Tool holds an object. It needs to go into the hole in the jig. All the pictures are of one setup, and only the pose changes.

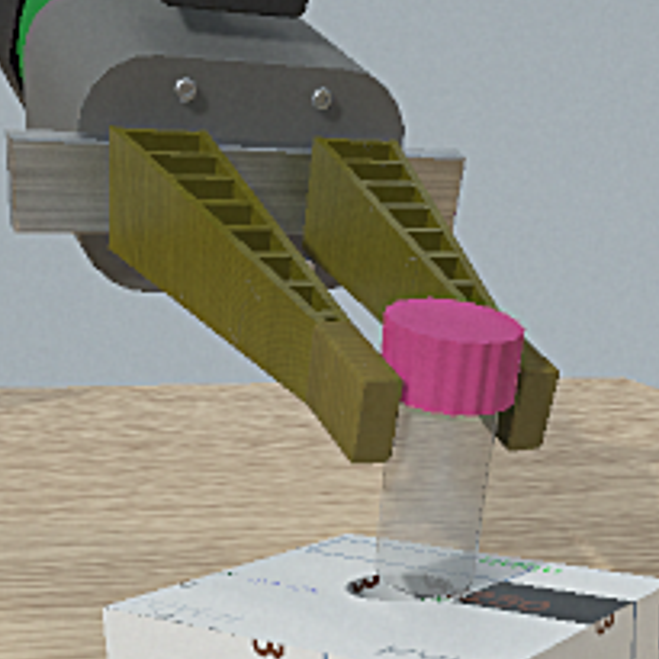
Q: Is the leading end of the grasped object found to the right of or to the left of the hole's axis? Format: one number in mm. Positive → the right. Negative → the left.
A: 5
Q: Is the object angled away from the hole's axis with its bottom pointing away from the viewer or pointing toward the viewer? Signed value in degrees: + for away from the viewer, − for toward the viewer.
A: 13.7
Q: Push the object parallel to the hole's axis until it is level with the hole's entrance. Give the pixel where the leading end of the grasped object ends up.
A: x=424, y=586

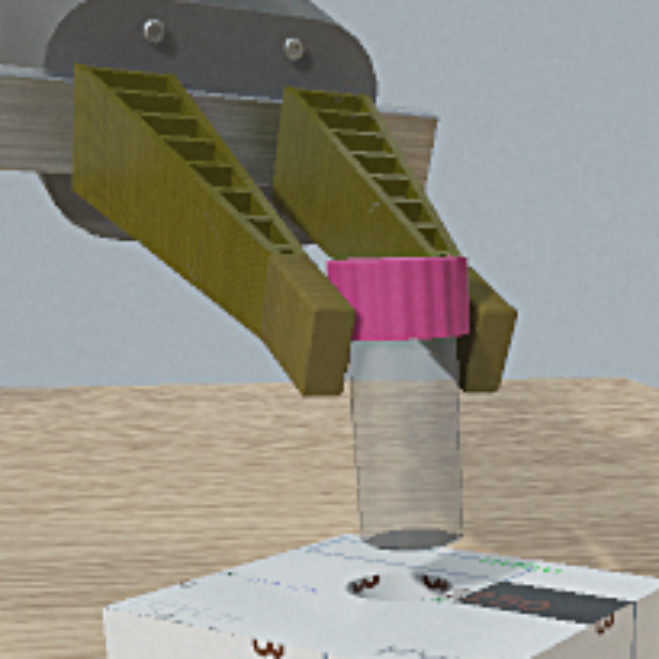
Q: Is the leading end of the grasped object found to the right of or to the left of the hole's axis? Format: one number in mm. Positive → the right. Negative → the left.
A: 3
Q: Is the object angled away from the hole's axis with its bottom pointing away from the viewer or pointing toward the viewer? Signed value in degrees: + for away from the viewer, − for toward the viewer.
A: 0.8
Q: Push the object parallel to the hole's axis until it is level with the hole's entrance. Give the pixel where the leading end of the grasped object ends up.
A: x=413, y=594

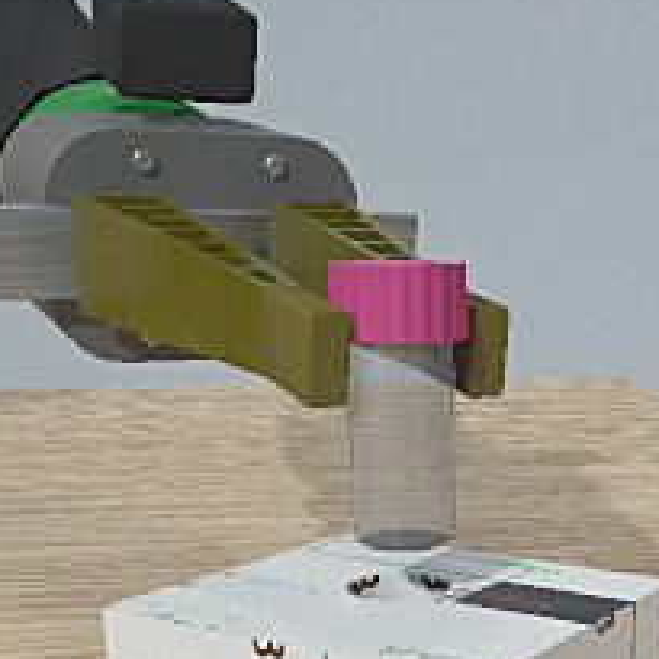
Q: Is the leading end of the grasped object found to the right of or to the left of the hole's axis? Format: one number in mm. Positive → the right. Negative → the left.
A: 1
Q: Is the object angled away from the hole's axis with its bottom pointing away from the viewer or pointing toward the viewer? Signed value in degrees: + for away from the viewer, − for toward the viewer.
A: 0.9
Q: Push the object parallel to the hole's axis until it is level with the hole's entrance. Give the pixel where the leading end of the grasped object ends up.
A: x=405, y=590

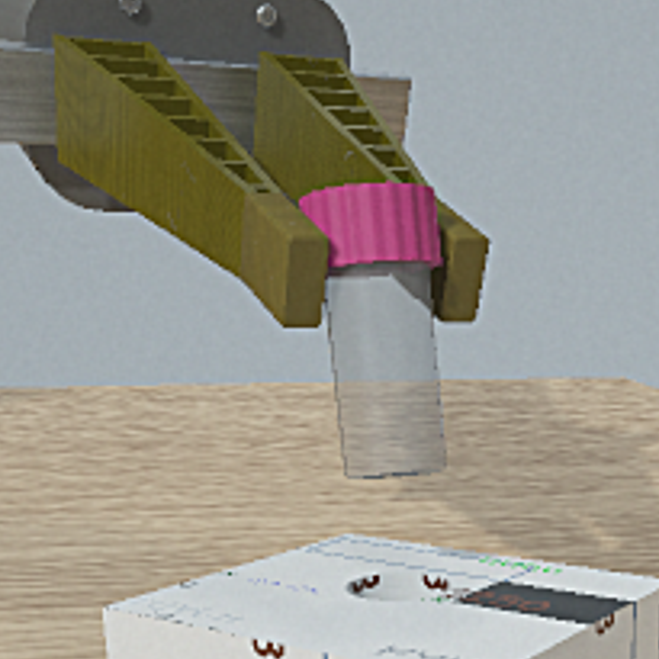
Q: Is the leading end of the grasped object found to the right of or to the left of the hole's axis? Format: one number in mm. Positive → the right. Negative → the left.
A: 0
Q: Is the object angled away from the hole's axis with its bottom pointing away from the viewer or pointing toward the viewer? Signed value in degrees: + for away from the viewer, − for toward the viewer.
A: -7.4
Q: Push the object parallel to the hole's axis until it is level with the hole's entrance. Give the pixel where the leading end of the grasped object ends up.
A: x=399, y=586

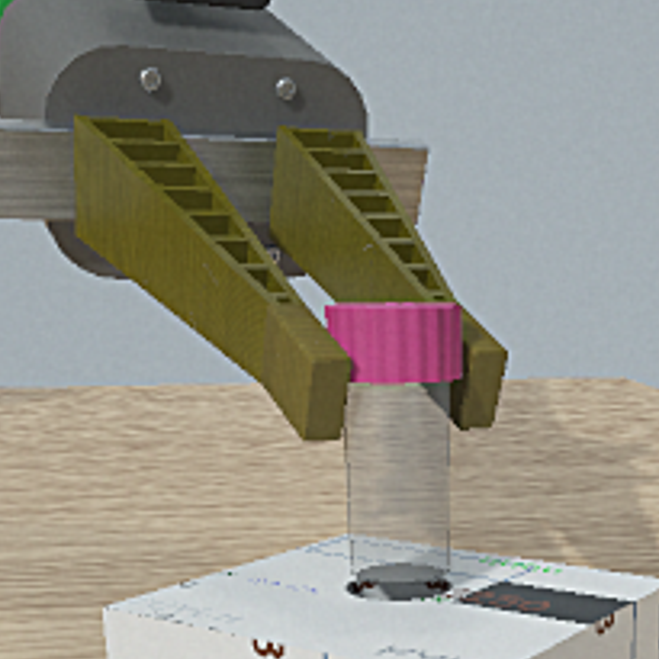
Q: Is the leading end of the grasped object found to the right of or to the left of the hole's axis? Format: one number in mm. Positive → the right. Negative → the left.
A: 0
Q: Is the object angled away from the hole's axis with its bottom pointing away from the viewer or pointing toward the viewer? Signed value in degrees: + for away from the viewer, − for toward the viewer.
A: -0.3
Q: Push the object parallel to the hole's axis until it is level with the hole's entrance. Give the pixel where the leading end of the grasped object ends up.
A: x=401, y=586

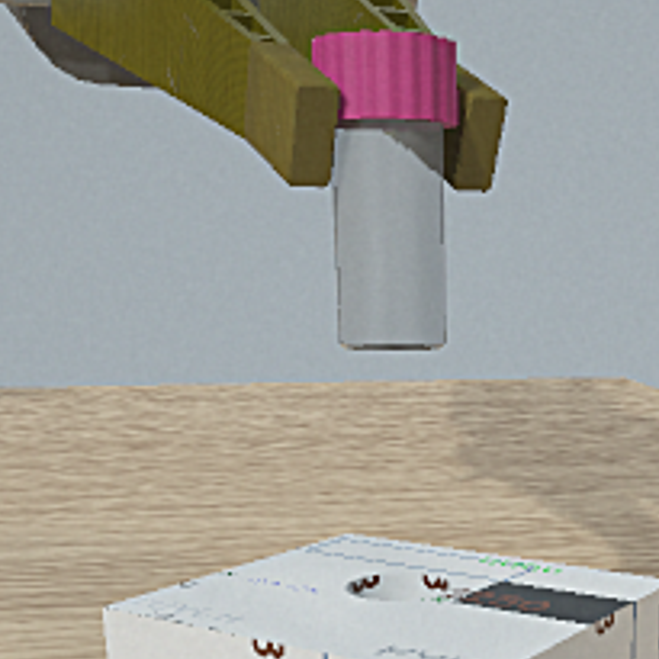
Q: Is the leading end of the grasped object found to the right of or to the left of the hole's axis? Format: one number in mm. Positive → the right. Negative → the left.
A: 0
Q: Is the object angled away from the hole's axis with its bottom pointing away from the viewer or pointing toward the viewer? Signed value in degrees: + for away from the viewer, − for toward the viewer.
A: 0.0
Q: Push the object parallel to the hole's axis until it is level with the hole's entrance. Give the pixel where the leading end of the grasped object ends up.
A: x=399, y=586

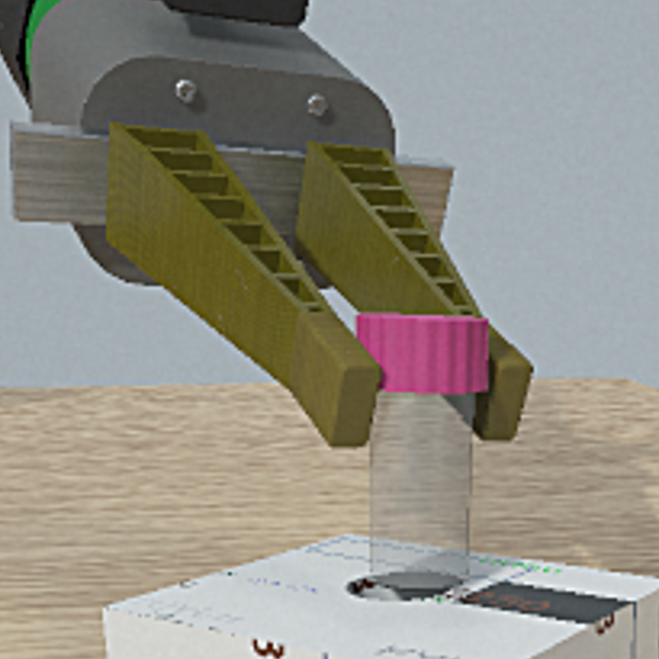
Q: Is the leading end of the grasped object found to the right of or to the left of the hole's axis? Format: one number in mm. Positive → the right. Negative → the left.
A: 4
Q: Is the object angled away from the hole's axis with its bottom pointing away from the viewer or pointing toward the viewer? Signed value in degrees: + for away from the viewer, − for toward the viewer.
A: -1.0
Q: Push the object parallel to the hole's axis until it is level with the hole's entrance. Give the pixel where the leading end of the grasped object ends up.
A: x=419, y=583

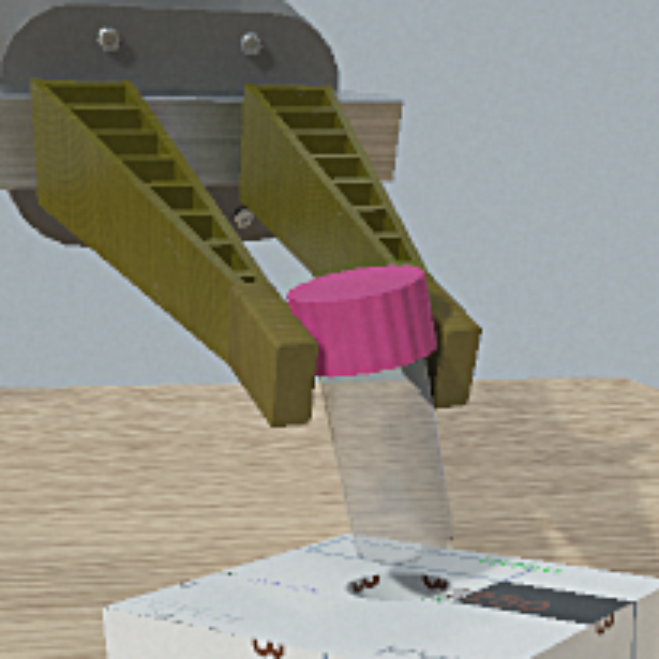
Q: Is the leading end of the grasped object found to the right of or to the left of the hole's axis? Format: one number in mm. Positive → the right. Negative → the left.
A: 2
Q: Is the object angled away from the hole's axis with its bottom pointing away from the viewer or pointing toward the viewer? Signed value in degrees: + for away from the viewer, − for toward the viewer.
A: 10.4
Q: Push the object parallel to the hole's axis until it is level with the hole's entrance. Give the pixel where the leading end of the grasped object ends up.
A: x=406, y=583
